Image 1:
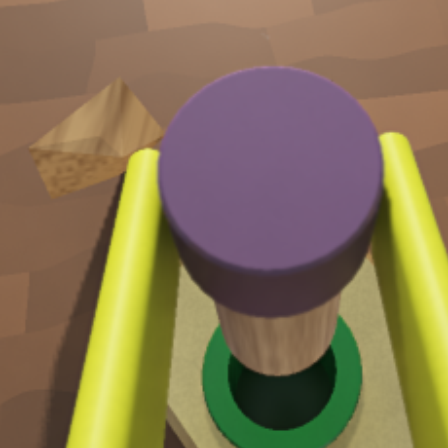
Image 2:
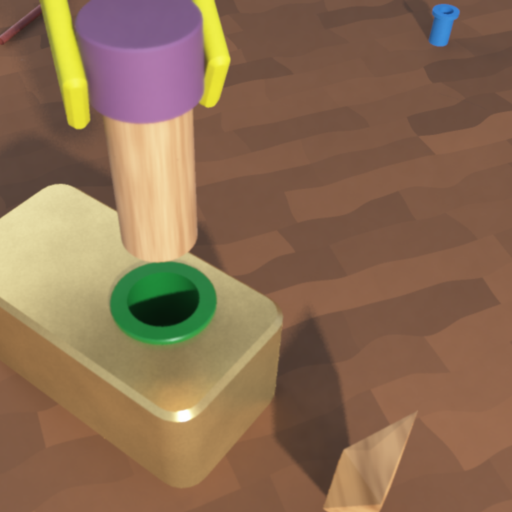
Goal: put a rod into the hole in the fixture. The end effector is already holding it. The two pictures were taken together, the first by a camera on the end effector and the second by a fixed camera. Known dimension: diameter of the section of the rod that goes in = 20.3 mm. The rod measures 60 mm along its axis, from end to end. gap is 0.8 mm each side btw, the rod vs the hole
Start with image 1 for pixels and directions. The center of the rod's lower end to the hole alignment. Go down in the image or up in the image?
down
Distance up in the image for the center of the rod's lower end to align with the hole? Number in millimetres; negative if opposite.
-3.0
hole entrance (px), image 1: [282, 370]
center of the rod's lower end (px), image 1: [278, 313]
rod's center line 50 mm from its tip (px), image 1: [272, 197]
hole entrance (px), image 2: [163, 298]
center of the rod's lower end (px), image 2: [159, 234]
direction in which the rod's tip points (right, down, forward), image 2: [-0.01, 0.64, 0.77]
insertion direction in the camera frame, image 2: [-0.01, 0.64, 0.77]
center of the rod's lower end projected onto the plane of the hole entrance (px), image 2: [165, 306]
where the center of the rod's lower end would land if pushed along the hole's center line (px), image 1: [281, 354]
